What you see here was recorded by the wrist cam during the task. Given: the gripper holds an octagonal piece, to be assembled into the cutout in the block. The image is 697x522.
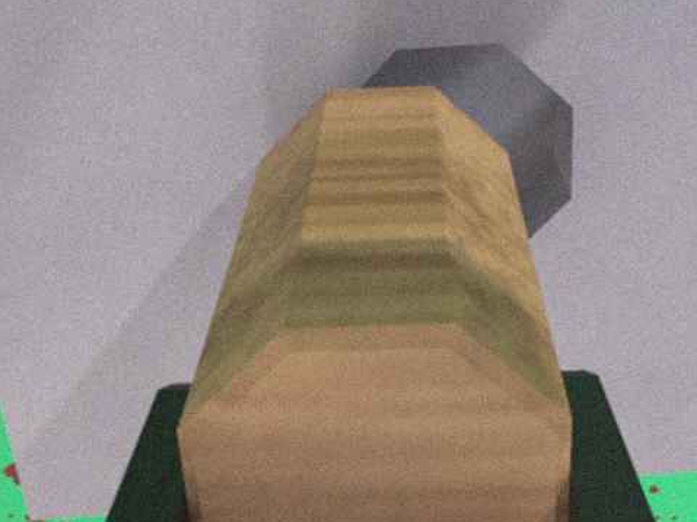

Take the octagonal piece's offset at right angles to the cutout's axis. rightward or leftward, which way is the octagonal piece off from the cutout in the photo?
leftward
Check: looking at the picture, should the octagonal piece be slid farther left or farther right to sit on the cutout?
Farther right
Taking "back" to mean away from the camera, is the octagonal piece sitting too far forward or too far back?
too far back
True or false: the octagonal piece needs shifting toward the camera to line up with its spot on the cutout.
True
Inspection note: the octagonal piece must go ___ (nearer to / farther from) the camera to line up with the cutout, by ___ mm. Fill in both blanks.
Nearer to, 1 mm
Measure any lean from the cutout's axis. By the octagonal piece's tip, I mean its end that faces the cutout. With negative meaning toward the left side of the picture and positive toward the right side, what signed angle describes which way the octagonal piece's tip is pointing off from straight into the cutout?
+2.3°
